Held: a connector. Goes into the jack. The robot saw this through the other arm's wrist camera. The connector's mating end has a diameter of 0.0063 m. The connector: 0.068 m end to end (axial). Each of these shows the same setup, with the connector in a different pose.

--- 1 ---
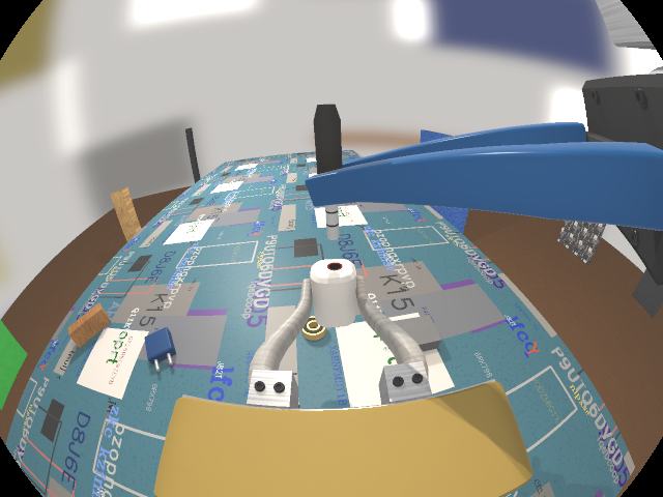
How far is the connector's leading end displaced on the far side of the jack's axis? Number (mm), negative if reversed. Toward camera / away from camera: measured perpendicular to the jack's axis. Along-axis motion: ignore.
-2.6
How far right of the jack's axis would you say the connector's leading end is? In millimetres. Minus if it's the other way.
-0.1
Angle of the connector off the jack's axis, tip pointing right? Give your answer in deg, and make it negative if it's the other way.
0.3
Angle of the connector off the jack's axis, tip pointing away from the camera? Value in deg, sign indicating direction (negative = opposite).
8.8
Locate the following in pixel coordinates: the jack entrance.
[334, 266]
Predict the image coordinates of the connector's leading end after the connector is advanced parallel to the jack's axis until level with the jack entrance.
[334, 268]

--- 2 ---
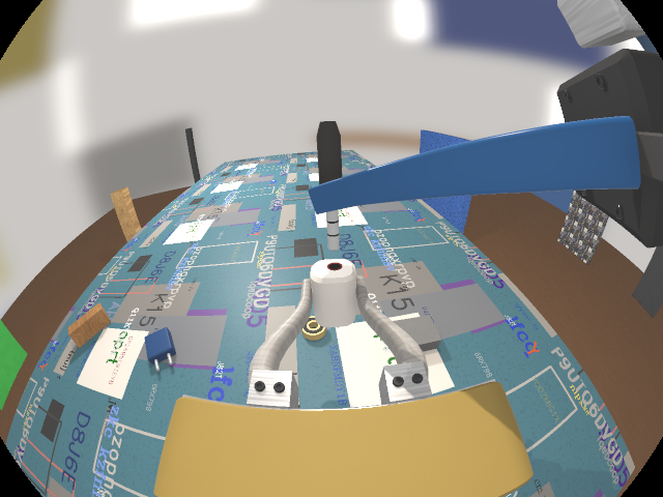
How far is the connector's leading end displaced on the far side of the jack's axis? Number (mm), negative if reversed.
0.1
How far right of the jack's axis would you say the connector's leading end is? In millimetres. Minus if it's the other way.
-0.1
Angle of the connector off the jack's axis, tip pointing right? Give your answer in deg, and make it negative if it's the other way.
0.0
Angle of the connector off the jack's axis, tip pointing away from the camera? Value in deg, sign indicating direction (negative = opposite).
0.0
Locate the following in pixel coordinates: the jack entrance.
[334, 266]
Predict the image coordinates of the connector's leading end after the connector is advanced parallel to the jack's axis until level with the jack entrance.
[334, 266]
